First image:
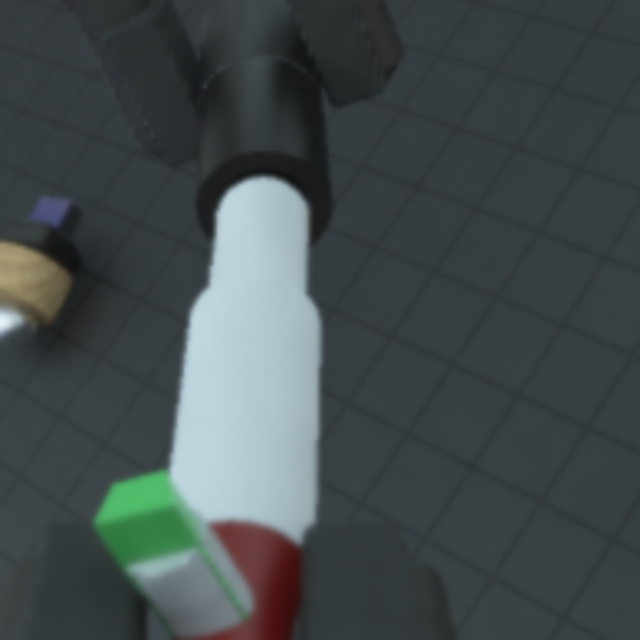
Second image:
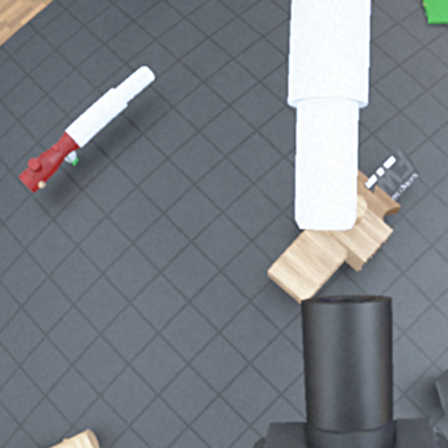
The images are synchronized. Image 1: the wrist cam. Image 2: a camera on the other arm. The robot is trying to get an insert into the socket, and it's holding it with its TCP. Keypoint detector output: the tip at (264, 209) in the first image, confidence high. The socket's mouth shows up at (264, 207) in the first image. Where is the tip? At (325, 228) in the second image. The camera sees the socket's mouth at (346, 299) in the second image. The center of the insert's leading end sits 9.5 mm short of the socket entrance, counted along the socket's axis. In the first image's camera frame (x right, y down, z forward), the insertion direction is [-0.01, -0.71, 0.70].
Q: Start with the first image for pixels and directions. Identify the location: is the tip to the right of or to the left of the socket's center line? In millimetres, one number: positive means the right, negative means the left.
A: 0.0

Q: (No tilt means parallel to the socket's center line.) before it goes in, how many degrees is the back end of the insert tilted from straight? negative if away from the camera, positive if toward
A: +2°

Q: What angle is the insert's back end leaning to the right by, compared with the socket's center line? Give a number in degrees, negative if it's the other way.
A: -3

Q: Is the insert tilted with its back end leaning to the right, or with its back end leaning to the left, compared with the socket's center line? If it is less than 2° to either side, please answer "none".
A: Left

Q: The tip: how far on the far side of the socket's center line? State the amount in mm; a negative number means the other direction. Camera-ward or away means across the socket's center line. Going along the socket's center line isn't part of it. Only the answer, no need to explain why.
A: -6.6

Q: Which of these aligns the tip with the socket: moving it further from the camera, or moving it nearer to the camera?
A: Further
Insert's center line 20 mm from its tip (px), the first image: (252, 363)
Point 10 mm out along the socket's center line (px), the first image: (266, 275)
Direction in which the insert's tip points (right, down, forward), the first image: [0.05, -0.68, 0.73]
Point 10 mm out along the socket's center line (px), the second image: (344, 225)
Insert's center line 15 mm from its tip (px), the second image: (327, 108)
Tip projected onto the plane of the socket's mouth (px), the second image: (327, 304)
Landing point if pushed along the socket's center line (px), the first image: (262, 146)
